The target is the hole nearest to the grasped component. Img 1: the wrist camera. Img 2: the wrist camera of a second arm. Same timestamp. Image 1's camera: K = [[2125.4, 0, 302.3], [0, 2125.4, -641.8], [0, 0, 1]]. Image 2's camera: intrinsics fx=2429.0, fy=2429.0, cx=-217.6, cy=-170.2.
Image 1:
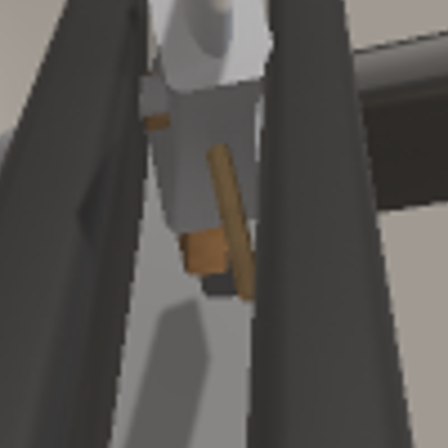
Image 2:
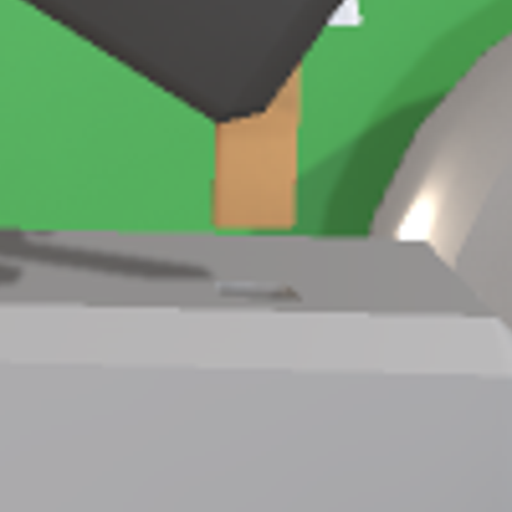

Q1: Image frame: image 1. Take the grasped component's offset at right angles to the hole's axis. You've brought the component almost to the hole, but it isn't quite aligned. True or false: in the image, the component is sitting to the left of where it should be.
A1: True
